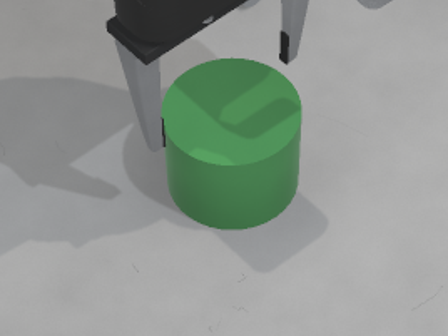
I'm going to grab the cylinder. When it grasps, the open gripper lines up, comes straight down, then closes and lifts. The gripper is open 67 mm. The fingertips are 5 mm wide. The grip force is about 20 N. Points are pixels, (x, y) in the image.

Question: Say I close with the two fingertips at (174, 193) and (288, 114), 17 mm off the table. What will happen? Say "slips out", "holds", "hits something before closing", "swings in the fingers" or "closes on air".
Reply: holds
